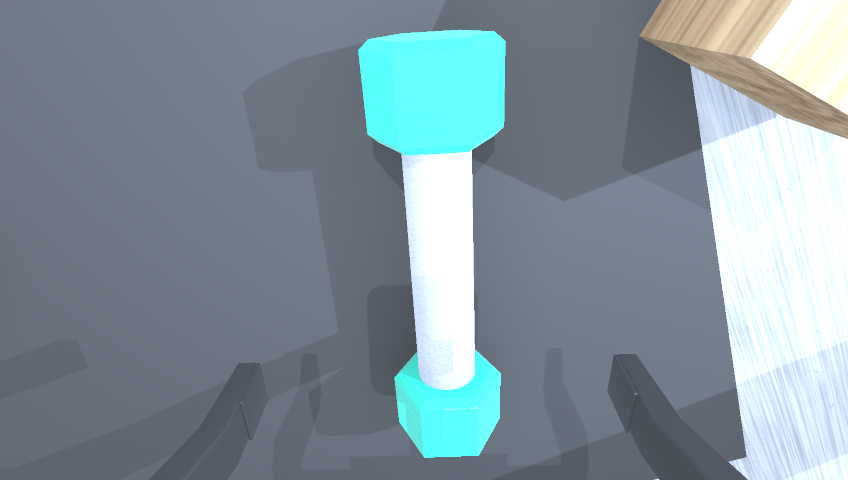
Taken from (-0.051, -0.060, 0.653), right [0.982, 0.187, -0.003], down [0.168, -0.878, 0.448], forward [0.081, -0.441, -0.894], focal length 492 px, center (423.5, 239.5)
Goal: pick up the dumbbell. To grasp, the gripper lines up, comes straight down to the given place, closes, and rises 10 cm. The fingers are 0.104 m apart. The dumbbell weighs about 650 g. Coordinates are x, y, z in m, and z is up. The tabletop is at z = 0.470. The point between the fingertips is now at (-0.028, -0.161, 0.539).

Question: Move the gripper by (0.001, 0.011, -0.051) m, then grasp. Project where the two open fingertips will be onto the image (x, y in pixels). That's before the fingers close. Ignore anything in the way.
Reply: (307, 268) and (578, 261)

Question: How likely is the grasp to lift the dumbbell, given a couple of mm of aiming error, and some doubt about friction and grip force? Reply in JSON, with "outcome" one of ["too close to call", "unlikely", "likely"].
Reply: {"outcome": "likely"}

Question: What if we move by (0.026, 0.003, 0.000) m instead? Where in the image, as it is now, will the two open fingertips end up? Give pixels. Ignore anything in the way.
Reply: (351, 386) and (695, 378)

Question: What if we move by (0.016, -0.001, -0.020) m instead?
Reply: (328, 347) and (633, 339)

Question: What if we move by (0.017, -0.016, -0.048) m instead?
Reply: (339, 333) and (597, 327)

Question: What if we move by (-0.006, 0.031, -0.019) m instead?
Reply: (266, 258) and (605, 249)
